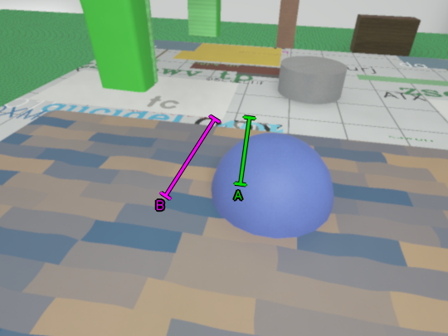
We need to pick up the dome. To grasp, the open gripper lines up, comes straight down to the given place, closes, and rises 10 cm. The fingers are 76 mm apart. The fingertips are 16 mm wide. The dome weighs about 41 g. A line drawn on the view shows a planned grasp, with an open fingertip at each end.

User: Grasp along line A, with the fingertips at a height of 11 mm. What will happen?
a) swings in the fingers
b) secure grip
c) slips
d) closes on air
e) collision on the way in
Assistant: e
